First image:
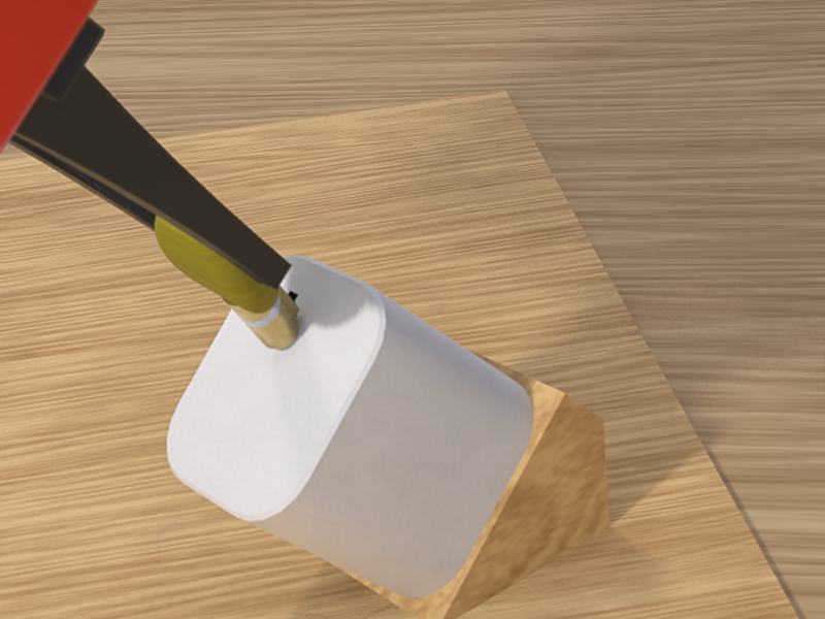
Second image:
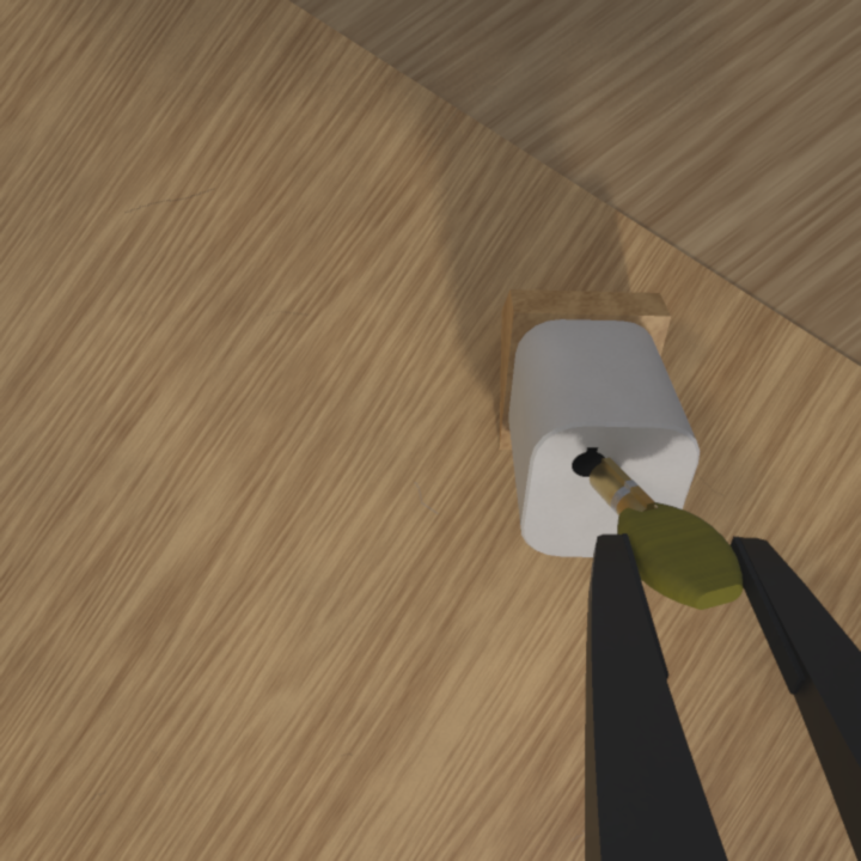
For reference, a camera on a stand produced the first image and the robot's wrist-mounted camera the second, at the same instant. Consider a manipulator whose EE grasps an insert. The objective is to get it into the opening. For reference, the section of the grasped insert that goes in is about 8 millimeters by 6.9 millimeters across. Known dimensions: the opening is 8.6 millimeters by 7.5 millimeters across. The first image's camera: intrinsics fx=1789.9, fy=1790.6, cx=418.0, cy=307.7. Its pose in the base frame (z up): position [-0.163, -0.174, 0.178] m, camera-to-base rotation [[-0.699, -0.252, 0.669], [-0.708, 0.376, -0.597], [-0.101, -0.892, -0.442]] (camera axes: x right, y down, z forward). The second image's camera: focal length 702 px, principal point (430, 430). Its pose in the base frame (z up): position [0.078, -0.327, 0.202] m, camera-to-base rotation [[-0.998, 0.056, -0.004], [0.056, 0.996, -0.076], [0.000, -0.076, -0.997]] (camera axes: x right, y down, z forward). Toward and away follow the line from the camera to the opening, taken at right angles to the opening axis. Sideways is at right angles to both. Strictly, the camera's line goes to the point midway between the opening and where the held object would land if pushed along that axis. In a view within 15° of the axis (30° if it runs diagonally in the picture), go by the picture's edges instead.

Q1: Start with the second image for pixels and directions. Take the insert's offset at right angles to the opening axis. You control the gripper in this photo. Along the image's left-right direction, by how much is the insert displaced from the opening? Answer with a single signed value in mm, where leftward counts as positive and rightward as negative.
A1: -2.3 mm
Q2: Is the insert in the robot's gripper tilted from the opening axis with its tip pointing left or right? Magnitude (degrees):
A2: 20.8° left
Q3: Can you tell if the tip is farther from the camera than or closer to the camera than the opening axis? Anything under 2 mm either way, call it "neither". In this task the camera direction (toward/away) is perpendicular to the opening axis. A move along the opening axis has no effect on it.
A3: Farther
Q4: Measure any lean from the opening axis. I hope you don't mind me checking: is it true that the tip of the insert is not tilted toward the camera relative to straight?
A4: Yes
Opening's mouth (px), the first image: (279, 318)
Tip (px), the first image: (280, 330)
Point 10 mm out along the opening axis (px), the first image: (238, 293)
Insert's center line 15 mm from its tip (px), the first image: (245, 290)
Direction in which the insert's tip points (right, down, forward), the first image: [0.28, 0.41, 0.87]
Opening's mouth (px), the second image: (589, 464)
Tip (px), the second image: (602, 475)
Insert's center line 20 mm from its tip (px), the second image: (656, 531)
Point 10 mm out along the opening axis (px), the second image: (596, 497)
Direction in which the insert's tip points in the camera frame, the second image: [-0.31, -0.48, 0.82]
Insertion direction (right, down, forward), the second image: [0.02, -0.63, 0.77]
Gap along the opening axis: 1.3 mm
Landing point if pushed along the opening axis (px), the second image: (601, 470)
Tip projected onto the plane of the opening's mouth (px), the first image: (285, 333)
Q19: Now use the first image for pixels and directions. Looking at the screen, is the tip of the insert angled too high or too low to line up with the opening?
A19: Too low
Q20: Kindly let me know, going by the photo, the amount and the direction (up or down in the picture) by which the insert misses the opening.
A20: Down, 1.6 mm
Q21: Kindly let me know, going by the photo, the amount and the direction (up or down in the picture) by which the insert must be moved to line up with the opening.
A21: Up, 1.6 mm
